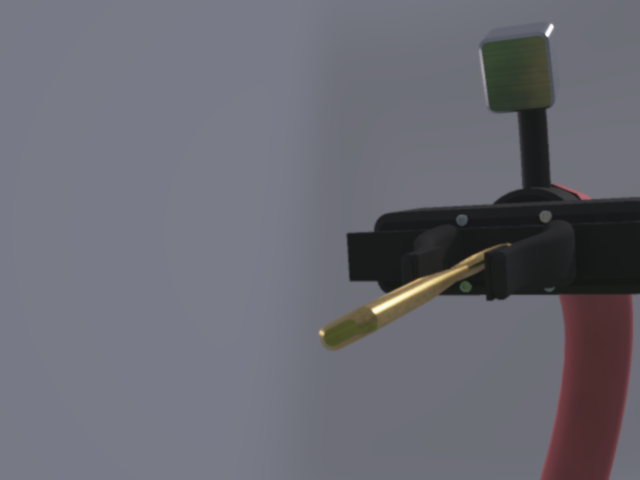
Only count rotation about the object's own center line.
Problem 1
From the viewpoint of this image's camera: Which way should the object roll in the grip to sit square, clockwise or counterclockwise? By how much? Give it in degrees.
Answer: Clockwise, 25 deg
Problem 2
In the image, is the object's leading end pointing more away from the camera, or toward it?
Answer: Toward
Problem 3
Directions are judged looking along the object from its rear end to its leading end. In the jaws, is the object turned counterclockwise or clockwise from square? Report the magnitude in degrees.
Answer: Clockwise, 25 deg
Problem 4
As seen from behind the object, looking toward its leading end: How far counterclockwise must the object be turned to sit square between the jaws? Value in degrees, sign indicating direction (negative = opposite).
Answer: 25
